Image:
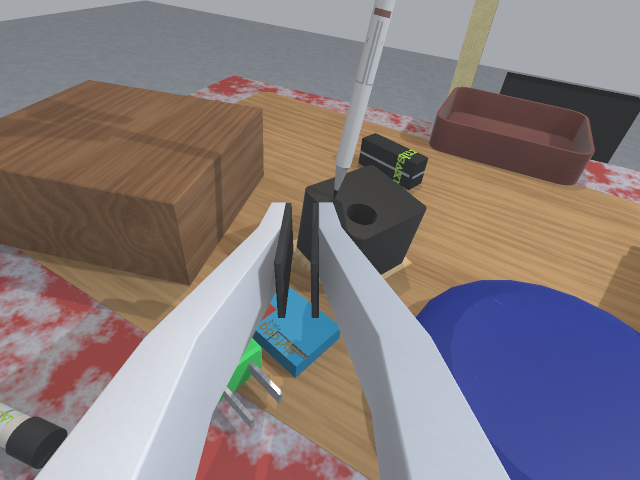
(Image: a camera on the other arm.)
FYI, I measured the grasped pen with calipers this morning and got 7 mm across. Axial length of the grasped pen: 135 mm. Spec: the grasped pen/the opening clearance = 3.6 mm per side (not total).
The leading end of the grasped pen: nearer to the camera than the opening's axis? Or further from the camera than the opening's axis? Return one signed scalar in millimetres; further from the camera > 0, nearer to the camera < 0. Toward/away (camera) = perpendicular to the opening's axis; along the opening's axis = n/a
6.5
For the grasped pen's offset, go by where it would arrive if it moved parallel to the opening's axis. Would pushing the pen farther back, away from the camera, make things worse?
Yes
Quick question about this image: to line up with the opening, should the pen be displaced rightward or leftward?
It should be displaced rightward.
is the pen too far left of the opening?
yes
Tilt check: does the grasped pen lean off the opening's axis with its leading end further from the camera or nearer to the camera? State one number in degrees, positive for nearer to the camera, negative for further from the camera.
12
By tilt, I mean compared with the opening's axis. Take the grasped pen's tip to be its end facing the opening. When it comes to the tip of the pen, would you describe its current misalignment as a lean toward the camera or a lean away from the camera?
Toward
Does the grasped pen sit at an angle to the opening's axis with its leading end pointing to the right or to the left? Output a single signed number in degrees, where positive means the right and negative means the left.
-1
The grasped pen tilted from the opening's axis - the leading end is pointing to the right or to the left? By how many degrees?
left, 1°
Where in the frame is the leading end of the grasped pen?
(334,197)
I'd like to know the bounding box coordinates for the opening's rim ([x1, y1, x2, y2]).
[346, 203, 377, 224]
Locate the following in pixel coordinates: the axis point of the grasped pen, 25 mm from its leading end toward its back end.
(347,146)
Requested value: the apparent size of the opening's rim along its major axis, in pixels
32 px
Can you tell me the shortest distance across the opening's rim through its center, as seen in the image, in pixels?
20 px
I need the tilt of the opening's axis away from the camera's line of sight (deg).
51°
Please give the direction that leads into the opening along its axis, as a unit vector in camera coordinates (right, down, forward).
[-0.16, 0.70, 0.70]
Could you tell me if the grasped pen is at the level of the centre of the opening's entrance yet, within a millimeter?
yes
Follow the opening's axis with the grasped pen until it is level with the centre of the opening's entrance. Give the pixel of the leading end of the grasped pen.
(334,197)
